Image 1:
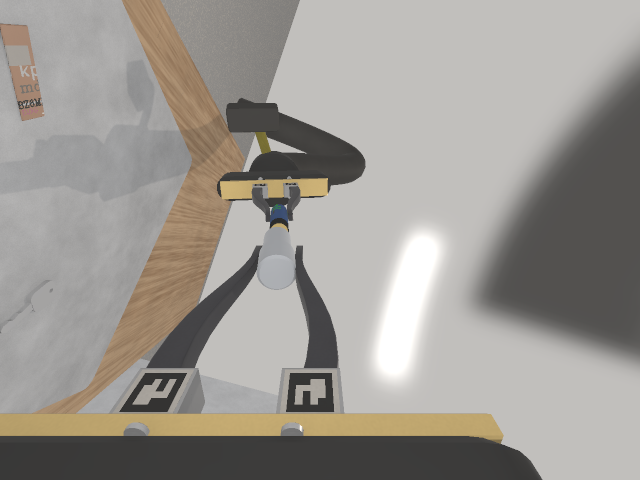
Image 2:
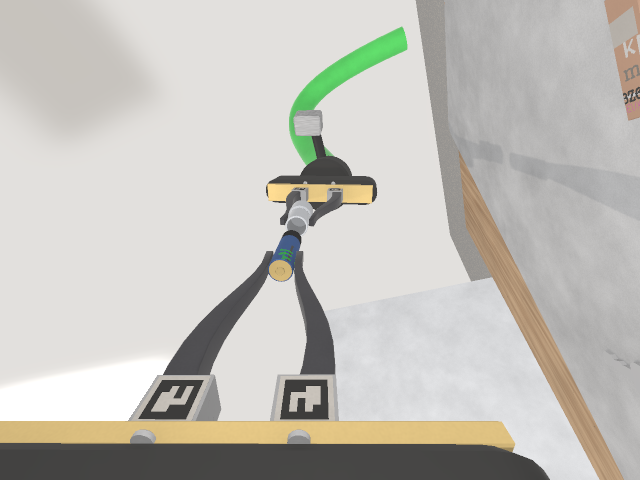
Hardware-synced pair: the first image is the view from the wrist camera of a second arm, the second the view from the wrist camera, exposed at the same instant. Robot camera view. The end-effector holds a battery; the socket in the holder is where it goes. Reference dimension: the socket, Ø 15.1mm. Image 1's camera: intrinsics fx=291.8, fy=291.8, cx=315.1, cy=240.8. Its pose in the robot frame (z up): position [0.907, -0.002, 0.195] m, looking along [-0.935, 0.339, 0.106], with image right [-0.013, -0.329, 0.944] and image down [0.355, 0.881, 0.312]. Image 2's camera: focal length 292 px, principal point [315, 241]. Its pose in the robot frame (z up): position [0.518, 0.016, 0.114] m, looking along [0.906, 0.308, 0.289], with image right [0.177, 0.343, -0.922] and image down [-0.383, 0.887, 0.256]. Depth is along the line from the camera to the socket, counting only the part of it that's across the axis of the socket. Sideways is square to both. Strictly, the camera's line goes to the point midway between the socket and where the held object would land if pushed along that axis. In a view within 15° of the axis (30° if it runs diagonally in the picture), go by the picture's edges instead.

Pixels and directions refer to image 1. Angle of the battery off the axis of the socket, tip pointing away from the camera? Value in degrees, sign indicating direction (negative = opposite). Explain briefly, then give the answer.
Tip at [279, 231]
50 mm back along its center line: [279, 211]
If it were straight, that would be at [279, 211]
The difference has a component of 0.1 px towards the camera
At about 1.08 px/mm, that's 0.1 / 1.08 = 0.1 mm
Its tail end leans asin(0.1 / 50) = 0° that way
Final answer: 0
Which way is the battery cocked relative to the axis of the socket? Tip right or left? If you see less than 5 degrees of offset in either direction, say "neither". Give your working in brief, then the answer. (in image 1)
Tip at [279, 231]
50 mm back along its center line: [279, 211]
If it were straight, that would be at [279, 211]
The difference has a component of 0.1 px right
At about 1.13 px/mm, that's 0.1 / 1.13 = 0.1 mm
Its tail end leans asin(0.1 / 50) = 0° that way
Final answer: neither
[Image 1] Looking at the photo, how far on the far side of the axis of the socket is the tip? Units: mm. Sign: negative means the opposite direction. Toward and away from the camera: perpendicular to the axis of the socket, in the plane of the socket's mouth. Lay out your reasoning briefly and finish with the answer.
Image 1: tip at [279, 231], socket at [277, 239]
Image 2: tip at [291, 239], socket at [296, 226]
Let g be the gap along the axis, d the offset away from image 1's camera, and s the offset to the right in image 1
s ≈ 1.2 mm
In image 1 it looks 5.4 mm out along the axis: 0.37 g - 0.93 d + 0.01 s = 5.4
In image 2 it looks 9.6 mm out along the axis: 0.33 g + 0.86 d + 0.38 s = 9.6
Solving: g = 21.0 mm, d = 2.6 mm
Final answer: 2.6
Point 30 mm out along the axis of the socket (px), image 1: [277, 224]
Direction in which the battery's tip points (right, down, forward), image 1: [0.11, 0.38, -0.92]
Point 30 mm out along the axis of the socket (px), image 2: [291, 240]
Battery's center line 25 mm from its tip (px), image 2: [286, 253]
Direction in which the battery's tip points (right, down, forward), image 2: [0.05, -0.36, 0.93]
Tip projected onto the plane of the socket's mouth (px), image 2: [295, 230]
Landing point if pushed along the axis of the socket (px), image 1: [279, 242]
